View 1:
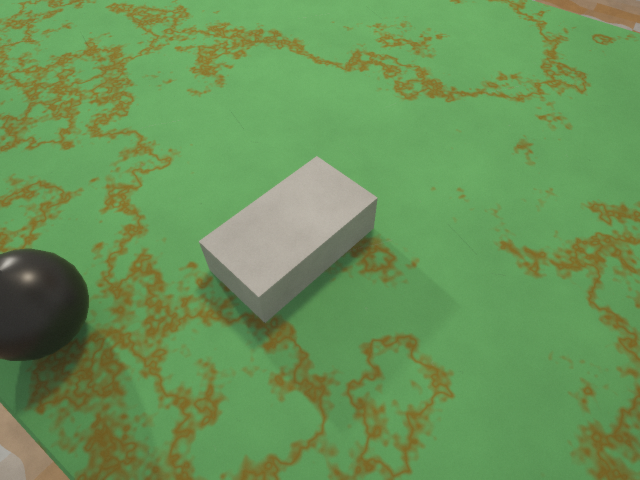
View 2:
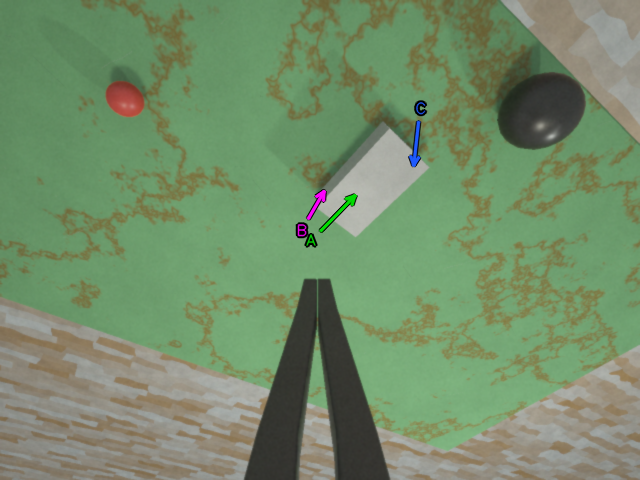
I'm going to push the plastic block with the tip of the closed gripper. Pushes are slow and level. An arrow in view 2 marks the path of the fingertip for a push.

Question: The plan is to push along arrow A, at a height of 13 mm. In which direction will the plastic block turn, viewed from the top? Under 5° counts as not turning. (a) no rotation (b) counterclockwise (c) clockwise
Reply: a

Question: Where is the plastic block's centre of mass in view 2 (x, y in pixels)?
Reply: (368, 182)
